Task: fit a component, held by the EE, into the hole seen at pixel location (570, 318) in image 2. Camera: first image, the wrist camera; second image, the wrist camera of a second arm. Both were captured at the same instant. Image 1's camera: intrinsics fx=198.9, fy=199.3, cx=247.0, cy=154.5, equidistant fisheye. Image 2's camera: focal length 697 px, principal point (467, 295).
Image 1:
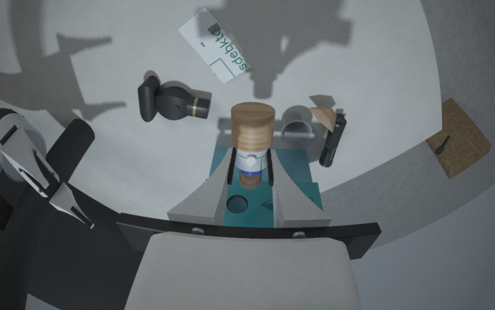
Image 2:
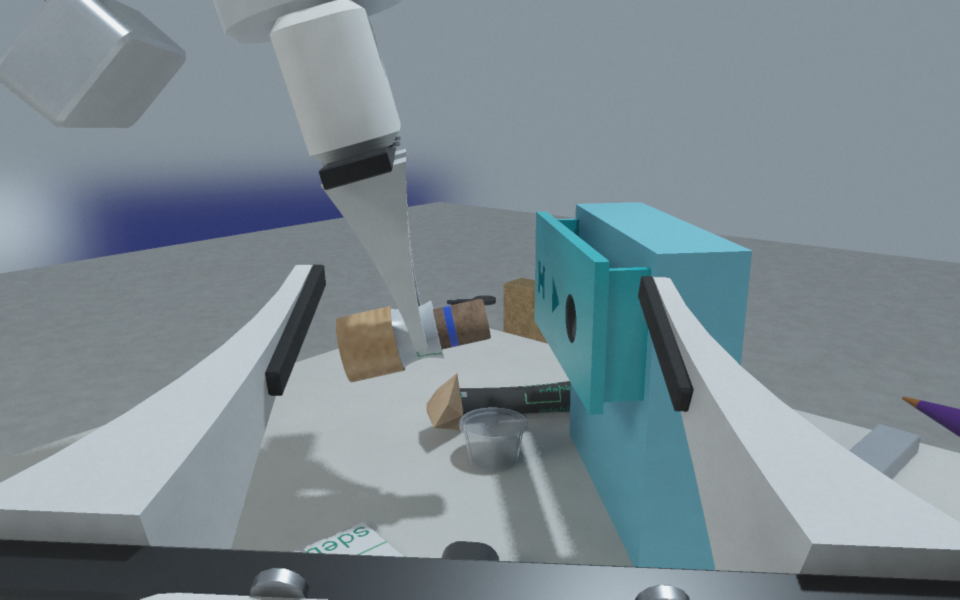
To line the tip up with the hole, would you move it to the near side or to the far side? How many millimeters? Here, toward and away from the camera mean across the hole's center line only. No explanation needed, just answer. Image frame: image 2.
10.4 mm to the near side
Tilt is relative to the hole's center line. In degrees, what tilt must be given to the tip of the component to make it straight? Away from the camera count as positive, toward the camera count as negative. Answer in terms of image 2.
+3.5°
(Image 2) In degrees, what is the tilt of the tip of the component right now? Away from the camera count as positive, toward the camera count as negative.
-3.5°
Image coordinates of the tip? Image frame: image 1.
(250, 181)
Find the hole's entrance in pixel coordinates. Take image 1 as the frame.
(237, 203)
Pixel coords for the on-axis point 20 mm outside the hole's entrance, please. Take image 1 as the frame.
(236, 191)
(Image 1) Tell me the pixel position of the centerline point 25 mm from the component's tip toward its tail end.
(251, 153)
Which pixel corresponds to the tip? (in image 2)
(486, 318)
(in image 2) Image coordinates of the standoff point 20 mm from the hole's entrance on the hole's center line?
(517, 320)
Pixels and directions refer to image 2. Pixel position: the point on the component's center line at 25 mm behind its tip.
(422, 332)
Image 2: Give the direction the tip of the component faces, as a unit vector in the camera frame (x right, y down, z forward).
[0.98, -0.22, 0.02]
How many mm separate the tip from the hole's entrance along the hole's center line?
30.4 mm
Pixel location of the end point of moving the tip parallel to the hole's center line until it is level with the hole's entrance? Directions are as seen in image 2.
(564, 315)
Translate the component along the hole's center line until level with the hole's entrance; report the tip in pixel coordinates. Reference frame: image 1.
(249, 202)
